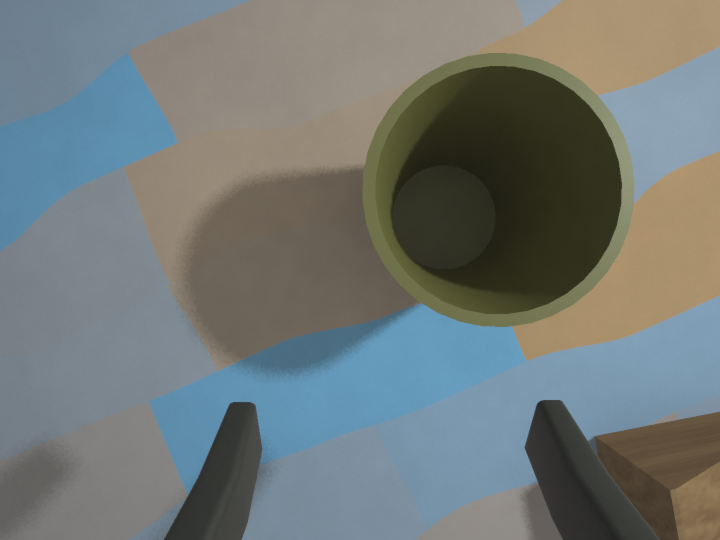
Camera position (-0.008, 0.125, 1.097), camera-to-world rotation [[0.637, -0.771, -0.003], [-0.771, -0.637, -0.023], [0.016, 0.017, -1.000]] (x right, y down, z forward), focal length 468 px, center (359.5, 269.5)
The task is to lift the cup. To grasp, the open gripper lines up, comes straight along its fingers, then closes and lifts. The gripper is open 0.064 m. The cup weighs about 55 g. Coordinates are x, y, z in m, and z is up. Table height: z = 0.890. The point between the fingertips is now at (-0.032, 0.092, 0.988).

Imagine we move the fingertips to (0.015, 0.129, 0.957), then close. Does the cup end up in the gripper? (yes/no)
yes

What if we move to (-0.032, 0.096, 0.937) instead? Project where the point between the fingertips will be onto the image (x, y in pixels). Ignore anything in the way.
(374, 369)

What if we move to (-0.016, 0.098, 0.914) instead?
(391, 320)

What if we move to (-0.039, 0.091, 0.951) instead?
(372, 404)
